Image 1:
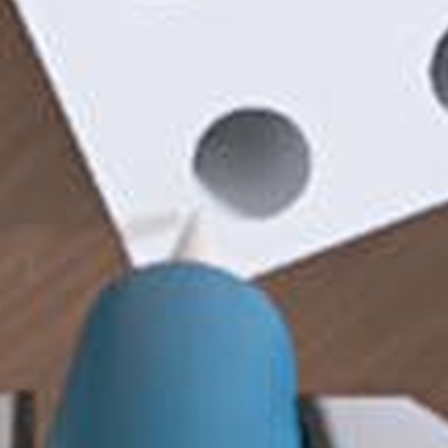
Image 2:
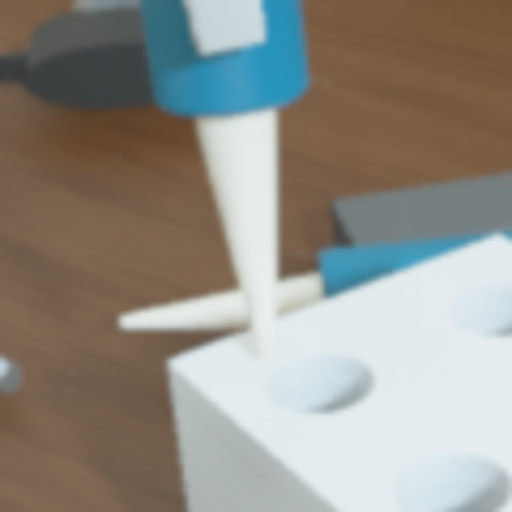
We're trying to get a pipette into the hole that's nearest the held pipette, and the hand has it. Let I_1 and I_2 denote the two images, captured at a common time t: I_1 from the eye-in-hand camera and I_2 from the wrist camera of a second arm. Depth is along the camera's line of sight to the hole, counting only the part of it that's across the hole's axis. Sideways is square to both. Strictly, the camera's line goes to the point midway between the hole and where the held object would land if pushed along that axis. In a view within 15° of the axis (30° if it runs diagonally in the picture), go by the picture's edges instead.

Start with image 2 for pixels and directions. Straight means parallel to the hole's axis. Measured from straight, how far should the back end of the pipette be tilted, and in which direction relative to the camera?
8°, toward the camera
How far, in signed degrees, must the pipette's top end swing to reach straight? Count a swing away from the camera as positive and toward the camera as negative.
-8°
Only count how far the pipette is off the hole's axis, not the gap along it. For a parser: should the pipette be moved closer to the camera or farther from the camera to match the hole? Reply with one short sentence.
It should be moved closer to the camera.
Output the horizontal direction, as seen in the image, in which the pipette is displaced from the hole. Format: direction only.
left
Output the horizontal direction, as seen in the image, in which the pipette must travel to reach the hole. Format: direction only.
right
